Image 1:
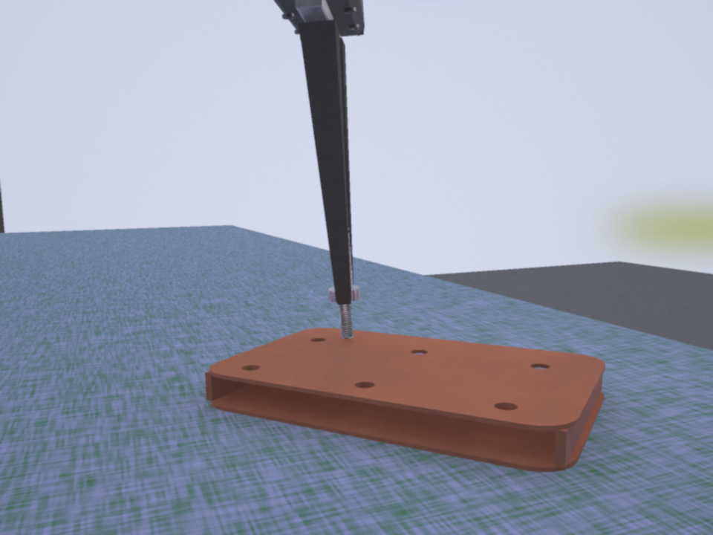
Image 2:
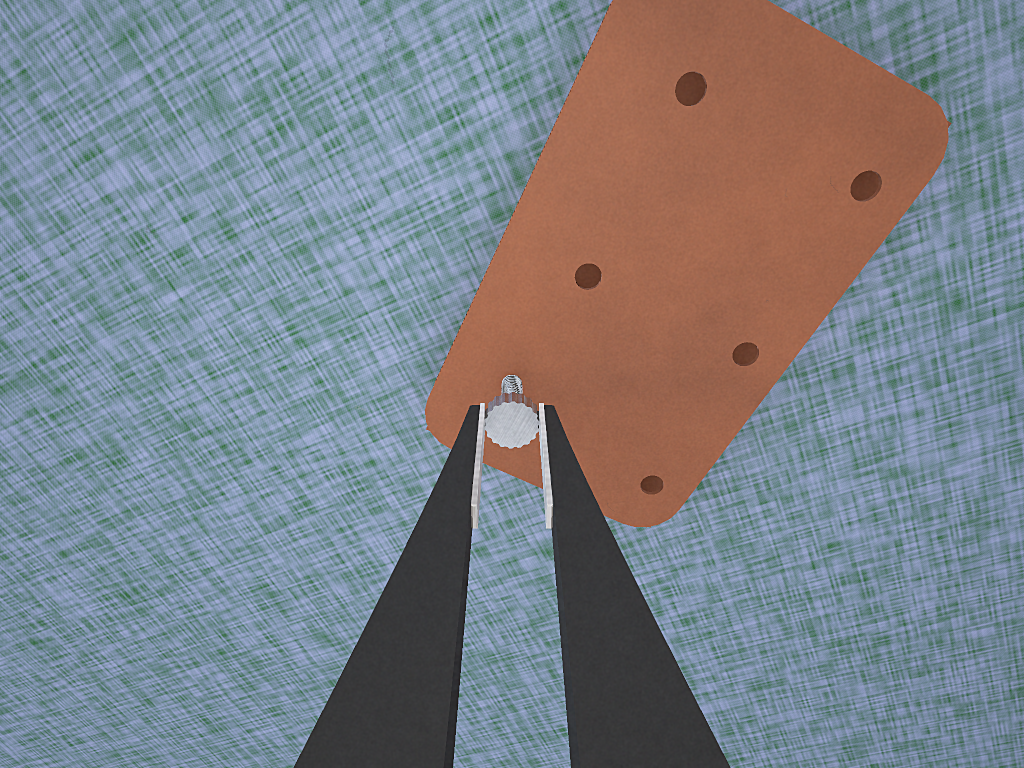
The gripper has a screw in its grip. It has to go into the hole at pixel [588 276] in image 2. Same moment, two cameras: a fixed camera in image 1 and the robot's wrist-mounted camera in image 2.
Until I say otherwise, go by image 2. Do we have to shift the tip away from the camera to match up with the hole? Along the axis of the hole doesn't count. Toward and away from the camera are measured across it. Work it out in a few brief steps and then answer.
Image 2: tip at (511, 383), hole at (588, 276)
Image 1: tip at (347, 337), hole at (419, 351)
Let g be the gap along the axis, d the offset away from image 2's camera, and s the offset to the right in image 2
s ≈ -20.7 mm
In image 2 it looks 24.9 mm out along the axis: 0.26 g + 0.94 d + 0.23 s = 24.9
In image 1 it looks 6.3 mm out along the axis: 0.97 g - 0.02 d - 0.25 s = 6.3
Solving: g = 1.8 mm, d = 31.1 mm
Answer: no
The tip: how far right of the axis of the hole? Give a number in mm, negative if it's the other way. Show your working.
Tip at (511, 383), hole at (588, 276)
Gap along the axis ≈ 1.6 mm
Pushed straight in, it lands at (512, 380)
Its miss has a component of 73.7 px left
Scale that way ≈ 3.56 px/mm
Offset = 73.7 / 3.56 = 20.7 mm
Answer: -20.7
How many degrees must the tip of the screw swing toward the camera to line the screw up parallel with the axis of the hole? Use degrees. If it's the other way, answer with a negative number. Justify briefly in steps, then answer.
Tip at (511, 383)
20 mm back along its center line: (511, 419)
If it were straight, that would be at (507, 415)
The difference has a component of 4.0 px away from the camera
At about 3.37 px/mm, that's 4.0 / 3.37 = 1.2 mm
Its tail end leans asin(1.2 / 20) = 3° that way, so its tip points toward the camera
Answer: -3
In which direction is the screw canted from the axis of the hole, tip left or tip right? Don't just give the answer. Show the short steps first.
Tip at (511, 383)
20 mm back along its center line: (511, 419)
If it were straight, that would be at (507, 415)
The difference has a component of 4.8 px right
At about 3.82 px/mm, that's 4.8 / 3.82 = 1.3 mm
Its tail end leans asin(1.3 / 20) = 4° that way, so its tip points left
Answer: left
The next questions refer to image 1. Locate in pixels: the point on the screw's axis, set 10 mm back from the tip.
(345, 315)
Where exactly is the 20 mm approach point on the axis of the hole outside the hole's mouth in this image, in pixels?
(419, 305)
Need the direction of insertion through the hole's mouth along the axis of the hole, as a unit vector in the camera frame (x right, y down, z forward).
[0.01, 0.99, 0.13]
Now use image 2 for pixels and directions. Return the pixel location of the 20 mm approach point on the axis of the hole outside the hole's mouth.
(592, 298)
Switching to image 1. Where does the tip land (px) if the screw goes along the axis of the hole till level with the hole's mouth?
(347, 340)
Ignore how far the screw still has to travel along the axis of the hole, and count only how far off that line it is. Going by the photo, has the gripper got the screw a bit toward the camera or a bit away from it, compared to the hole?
A bit away from the camera, 20.8 mm.
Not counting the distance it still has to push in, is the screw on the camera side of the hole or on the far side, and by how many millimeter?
On the far side, 20.8 mm.
